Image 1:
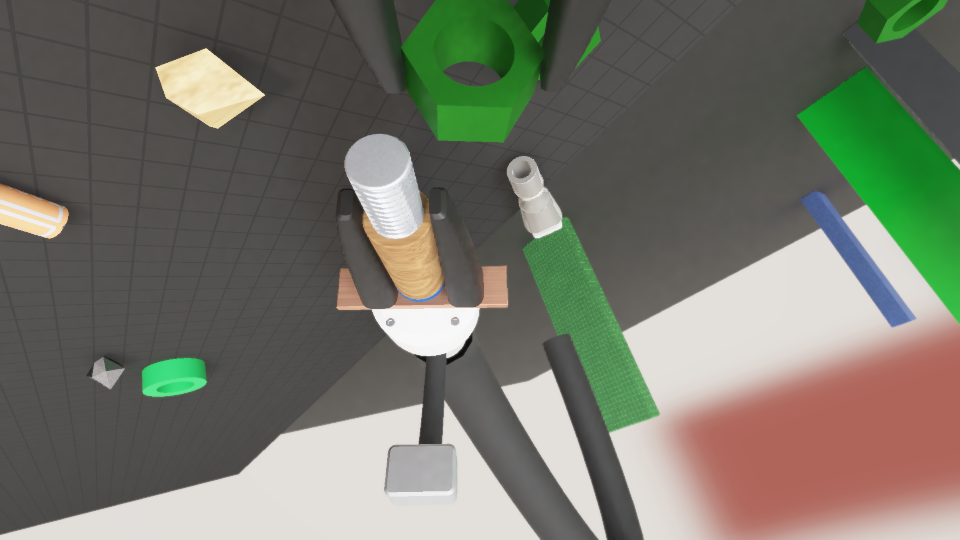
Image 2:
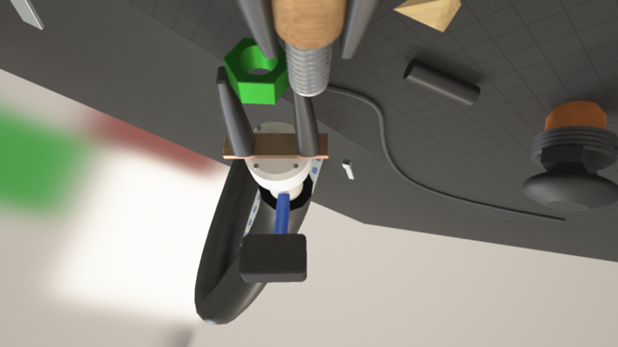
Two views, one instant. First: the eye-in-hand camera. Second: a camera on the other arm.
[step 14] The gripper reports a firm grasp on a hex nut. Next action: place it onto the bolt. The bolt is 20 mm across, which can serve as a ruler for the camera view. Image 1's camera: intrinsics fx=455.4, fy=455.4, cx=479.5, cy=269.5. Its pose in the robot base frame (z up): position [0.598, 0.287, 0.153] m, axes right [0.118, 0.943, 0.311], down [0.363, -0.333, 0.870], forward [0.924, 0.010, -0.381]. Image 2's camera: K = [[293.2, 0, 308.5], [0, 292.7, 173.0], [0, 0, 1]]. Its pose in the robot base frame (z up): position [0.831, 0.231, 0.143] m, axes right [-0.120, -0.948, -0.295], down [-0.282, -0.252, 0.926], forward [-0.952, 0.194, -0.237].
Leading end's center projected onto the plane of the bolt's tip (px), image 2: [255, 50]
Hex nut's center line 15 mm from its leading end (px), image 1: [473, 56]
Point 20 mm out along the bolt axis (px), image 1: [360, 114]
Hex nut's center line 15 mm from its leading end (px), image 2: [260, 79]
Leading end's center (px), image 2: [257, 59]

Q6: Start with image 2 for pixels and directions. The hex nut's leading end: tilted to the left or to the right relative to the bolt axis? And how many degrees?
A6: Right, 5°

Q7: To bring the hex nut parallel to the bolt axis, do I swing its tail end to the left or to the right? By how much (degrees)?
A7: Right, 5°
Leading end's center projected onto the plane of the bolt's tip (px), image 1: [470, 108]

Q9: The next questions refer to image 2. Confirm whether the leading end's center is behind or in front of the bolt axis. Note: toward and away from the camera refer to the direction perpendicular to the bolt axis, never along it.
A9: Behind

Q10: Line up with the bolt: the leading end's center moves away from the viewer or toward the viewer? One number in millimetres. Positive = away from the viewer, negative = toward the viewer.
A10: -22
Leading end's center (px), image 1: [470, 92]
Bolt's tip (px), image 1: [376, 160]
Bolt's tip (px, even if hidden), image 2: [309, 79]
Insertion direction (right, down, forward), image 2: [0.00, -0.31, -0.95]

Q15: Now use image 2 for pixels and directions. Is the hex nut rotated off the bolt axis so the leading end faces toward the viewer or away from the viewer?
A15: Away
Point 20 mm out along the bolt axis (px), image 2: [309, 101]
